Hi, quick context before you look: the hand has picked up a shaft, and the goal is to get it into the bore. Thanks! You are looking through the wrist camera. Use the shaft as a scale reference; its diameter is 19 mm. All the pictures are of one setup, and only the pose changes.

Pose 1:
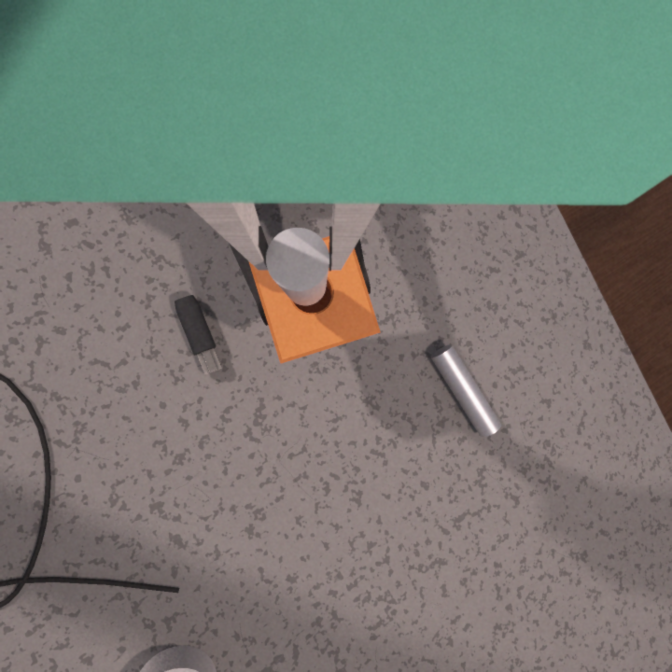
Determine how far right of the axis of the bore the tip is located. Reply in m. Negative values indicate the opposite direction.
-0.0022
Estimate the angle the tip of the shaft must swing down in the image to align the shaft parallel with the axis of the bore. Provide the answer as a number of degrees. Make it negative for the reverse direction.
2
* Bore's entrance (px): (311,292)

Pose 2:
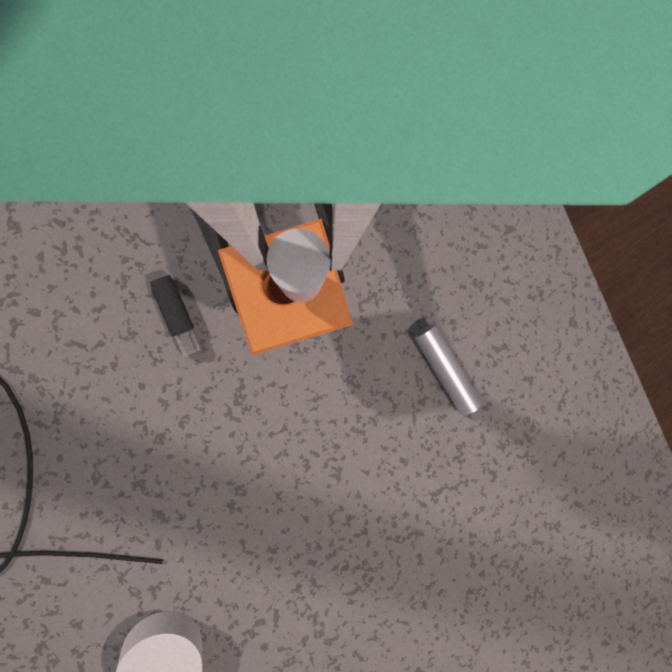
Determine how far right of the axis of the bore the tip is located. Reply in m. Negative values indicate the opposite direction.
0.0098
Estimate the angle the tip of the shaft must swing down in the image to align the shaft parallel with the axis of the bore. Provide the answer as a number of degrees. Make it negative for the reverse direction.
-3
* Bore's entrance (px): (282,283)

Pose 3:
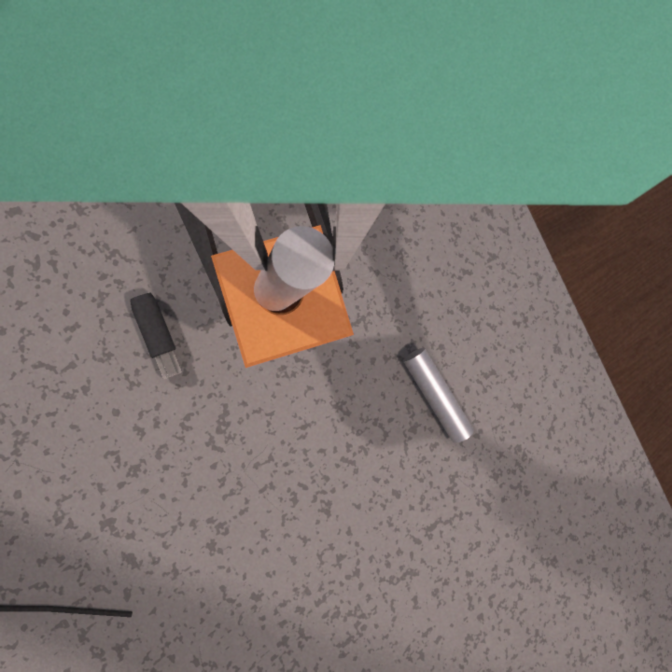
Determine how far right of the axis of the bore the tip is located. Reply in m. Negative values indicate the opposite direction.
-0.0022
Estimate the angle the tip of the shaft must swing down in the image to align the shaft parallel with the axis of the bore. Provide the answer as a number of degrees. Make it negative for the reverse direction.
-1
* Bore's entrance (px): (279,290)

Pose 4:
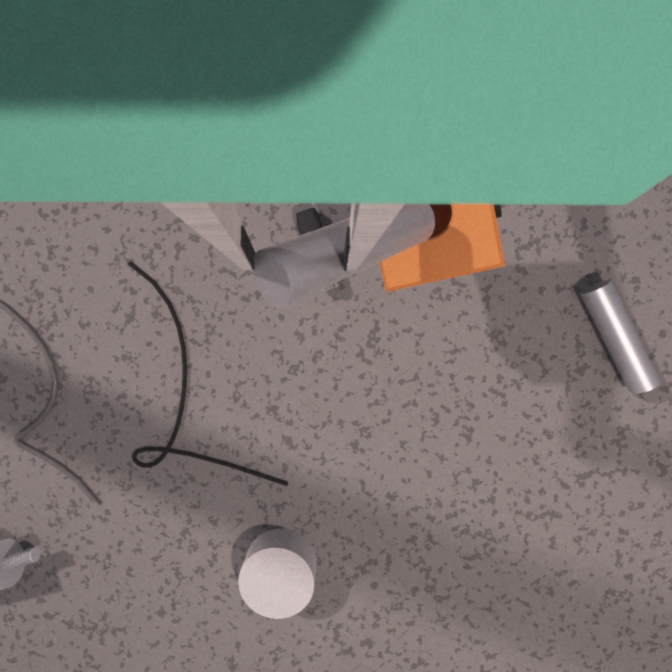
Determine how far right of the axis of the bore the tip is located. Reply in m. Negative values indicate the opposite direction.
-0.0029
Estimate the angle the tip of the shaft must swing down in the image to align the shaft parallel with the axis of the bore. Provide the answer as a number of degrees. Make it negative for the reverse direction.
17
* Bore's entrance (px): (427,213)

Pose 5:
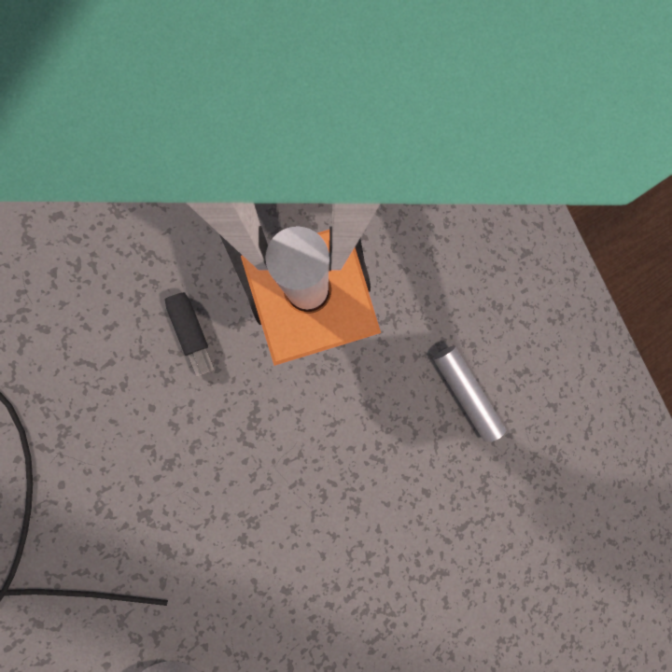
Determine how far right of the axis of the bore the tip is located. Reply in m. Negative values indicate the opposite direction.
0.0000
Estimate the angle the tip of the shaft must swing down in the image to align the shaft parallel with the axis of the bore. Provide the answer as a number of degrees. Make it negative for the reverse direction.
0
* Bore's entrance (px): (307,289)

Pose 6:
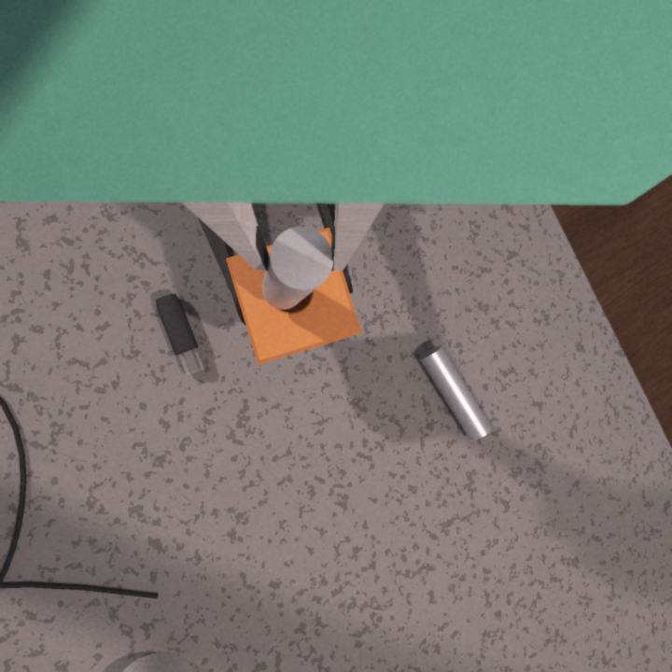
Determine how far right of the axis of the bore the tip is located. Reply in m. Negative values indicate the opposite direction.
-0.0026
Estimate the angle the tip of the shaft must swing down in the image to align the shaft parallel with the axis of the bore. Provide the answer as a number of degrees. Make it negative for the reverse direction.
0
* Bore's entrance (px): (290,291)

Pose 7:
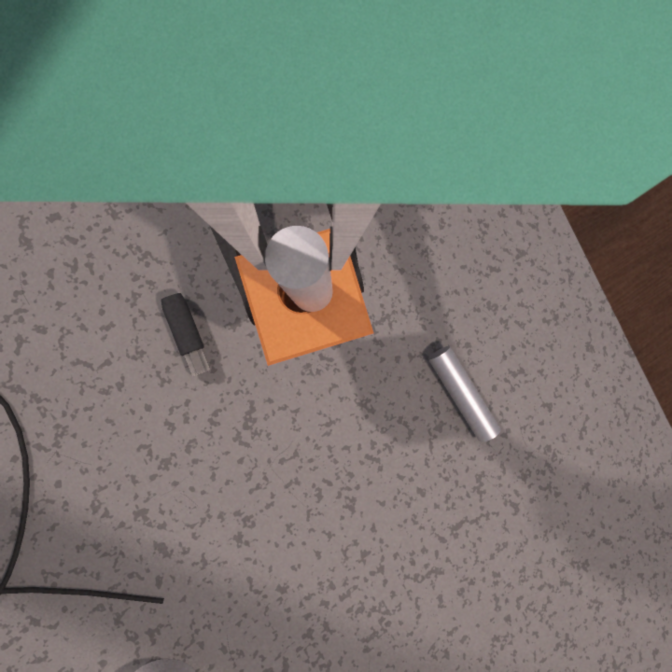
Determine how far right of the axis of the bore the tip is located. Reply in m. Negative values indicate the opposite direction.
0.0054
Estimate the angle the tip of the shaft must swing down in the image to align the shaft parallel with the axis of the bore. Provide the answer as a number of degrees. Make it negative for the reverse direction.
-1
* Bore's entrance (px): (301,290)

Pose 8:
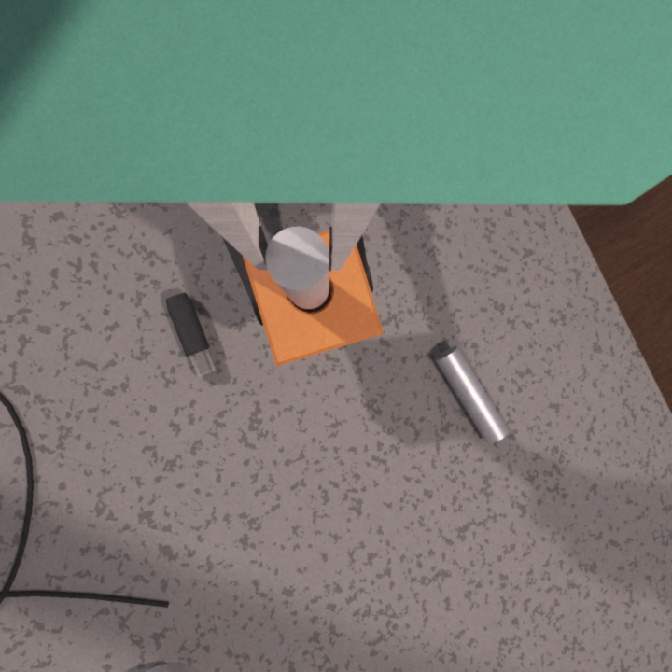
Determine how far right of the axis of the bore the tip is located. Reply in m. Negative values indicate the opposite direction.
-0.0006
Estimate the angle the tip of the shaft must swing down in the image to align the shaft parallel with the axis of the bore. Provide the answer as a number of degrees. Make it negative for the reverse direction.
0
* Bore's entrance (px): (309,290)
